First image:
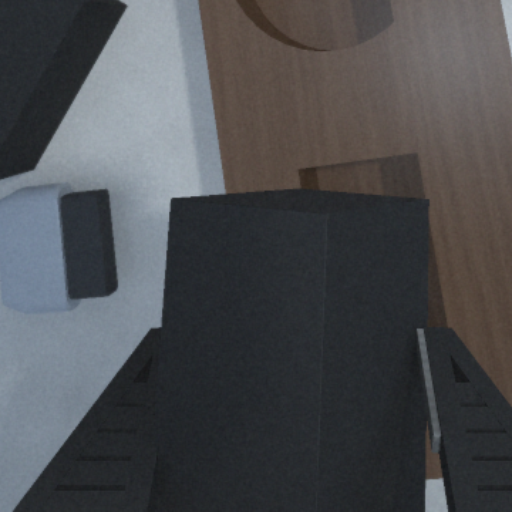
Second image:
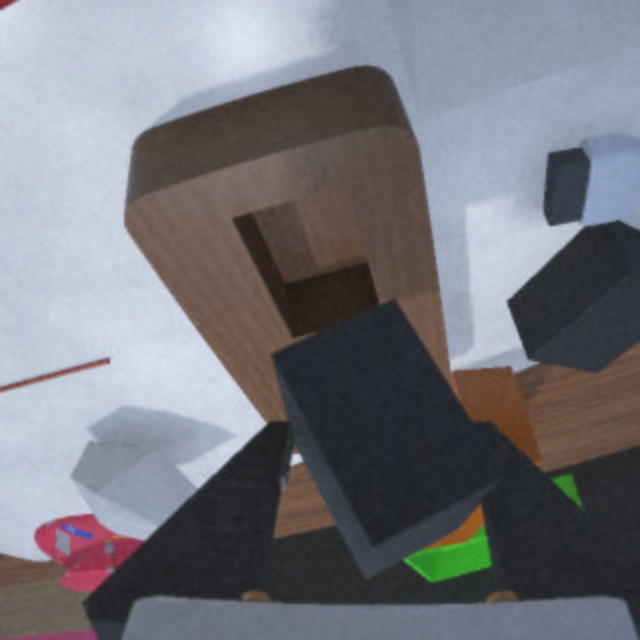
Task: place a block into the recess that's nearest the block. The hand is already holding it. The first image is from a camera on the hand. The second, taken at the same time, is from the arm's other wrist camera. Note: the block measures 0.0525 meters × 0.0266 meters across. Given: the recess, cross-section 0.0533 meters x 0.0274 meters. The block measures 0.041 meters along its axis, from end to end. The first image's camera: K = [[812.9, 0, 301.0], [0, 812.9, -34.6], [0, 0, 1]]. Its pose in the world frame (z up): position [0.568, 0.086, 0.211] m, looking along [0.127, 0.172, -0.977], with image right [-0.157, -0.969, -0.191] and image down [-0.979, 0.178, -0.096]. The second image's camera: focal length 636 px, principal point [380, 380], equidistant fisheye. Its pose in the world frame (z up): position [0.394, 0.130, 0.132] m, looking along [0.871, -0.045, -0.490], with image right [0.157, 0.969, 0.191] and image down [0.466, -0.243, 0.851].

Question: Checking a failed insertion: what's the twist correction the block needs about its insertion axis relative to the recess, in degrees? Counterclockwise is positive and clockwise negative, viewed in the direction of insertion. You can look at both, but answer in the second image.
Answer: 10°

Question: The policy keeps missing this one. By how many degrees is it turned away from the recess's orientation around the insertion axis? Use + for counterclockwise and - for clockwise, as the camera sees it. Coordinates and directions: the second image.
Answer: -10°
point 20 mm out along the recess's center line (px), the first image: [366, 311]
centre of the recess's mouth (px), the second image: [315, 271]
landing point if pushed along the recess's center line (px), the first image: [376, 289]
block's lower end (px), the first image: [357, 344]
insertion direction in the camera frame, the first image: [0.19, 0.10, 0.98]
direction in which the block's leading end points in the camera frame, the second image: [-0.48, -0.81, 0.34]
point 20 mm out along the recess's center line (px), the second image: [326, 334]
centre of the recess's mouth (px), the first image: [376, 282]
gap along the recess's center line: 34 mm
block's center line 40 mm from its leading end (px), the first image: [236, 402]
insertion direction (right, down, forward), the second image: [-0.19, -0.85, 0.49]

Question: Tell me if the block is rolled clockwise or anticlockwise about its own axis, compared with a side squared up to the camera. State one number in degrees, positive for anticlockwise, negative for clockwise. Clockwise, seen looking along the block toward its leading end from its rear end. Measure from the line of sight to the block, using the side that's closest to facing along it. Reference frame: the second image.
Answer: -10
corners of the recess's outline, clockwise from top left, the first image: [297, 169], [417, 152], [461, 403], [335, 414]

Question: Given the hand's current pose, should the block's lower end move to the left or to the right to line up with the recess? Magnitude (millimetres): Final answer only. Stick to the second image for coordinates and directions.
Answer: 0 mm
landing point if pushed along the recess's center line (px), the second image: [315, 268]

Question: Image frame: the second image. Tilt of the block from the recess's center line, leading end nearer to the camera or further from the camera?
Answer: nearer

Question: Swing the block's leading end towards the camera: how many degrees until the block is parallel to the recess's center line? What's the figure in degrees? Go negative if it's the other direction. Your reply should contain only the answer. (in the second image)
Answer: -7
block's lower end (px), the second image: [336, 380]

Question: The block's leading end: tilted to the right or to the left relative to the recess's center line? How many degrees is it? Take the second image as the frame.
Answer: left, 17 degrees

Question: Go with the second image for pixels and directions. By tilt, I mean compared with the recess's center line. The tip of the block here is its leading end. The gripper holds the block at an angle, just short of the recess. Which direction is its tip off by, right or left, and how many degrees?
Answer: Left, 17 degrees

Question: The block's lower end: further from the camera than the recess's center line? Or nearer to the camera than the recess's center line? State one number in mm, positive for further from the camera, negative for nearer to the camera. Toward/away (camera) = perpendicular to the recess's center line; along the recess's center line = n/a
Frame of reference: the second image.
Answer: -1

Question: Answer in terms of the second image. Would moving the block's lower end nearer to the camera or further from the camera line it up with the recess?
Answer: further
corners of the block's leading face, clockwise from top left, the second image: [270, 353], [394, 297], [381, 398], [293, 441]
